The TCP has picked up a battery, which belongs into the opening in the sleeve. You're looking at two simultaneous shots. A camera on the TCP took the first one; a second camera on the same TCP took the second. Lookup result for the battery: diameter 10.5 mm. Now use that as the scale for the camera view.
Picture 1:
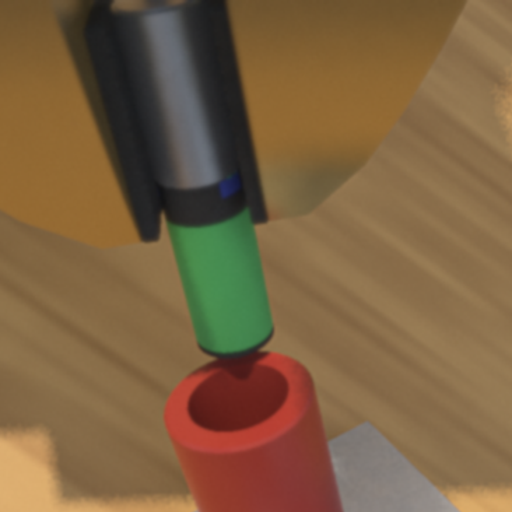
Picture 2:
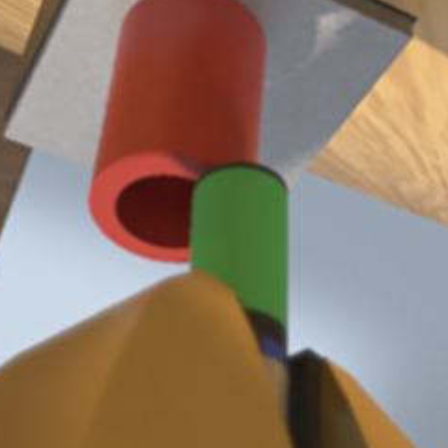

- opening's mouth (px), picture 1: (237, 396)
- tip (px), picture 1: (236, 337)
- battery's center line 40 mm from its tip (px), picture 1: (167, 35)
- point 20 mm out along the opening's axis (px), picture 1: (197, 262)
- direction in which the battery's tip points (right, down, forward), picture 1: [0.12, 0.78, 0.61]
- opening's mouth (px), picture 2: (170, 213)
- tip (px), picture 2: (241, 190)
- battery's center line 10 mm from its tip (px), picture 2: (239, 261)
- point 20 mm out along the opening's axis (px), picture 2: (152, 353)
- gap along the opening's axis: 1.7 mm
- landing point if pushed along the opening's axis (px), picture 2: (242, 179)
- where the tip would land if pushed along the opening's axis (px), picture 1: (239, 347)

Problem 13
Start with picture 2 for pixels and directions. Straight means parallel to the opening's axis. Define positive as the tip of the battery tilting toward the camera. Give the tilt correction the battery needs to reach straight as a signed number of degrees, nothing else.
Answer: -2

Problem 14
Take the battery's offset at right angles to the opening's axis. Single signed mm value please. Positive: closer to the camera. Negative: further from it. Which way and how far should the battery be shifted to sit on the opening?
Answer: -7.2

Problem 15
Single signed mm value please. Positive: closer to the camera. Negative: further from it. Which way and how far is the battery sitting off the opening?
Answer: 7.2

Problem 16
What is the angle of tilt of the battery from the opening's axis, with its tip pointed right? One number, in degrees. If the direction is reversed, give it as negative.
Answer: -2

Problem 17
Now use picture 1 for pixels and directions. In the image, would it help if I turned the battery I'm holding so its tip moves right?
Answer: Yes

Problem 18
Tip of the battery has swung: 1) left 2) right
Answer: 1
